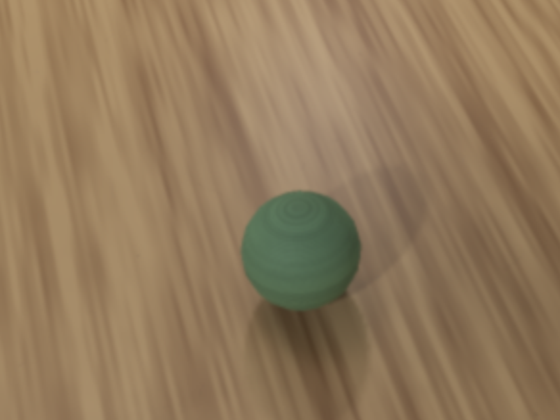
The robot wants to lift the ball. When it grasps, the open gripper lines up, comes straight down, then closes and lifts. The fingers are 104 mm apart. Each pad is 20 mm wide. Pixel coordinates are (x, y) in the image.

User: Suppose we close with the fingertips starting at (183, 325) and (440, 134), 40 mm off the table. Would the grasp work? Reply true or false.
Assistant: false
